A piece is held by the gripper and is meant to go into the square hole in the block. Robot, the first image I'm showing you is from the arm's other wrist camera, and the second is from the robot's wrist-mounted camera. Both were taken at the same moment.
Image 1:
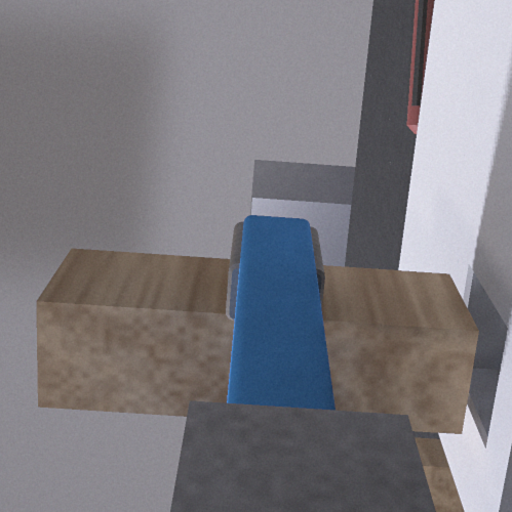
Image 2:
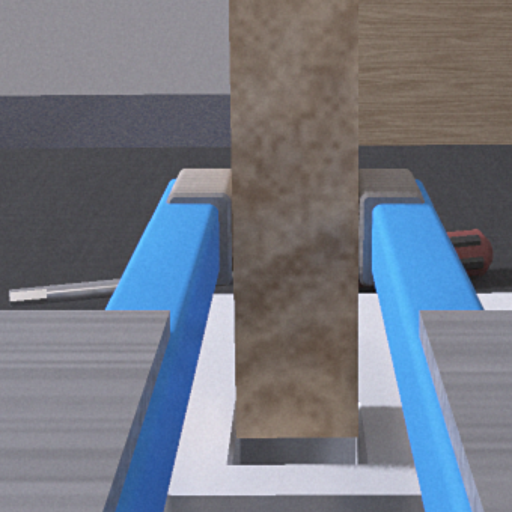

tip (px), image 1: (455, 349)
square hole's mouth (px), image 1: (476, 350)
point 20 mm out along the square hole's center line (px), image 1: (354, 342)
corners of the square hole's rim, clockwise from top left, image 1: (469, 269), (505, 330), (485, 441), (453, 366)
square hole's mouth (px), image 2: (297, 430)
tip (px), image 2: (297, 409)
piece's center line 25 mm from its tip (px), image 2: (295, 254)
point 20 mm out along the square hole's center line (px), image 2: (297, 307)
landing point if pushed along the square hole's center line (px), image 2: (297, 431)
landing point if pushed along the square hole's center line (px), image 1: (477, 351)
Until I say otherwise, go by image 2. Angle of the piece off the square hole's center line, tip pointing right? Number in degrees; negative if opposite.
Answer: 0
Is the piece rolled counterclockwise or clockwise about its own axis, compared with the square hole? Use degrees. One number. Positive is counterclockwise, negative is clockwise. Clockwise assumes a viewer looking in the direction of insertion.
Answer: 0
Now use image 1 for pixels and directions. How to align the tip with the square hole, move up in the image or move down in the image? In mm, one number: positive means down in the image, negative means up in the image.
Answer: -0.1
